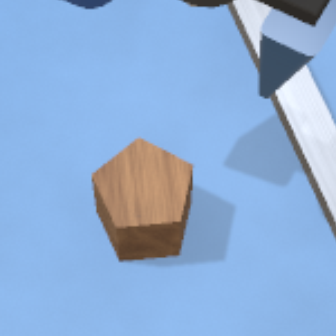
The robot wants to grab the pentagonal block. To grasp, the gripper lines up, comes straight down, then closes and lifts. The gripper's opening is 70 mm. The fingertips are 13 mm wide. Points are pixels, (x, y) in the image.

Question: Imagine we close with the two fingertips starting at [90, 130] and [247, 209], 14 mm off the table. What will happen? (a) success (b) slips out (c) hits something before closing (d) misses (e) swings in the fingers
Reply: a
